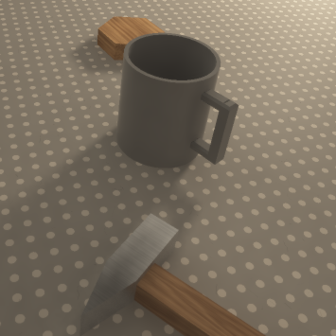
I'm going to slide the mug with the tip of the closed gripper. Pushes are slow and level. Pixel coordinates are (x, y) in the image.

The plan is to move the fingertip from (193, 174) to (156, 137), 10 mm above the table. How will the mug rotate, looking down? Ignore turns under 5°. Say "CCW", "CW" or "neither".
CW
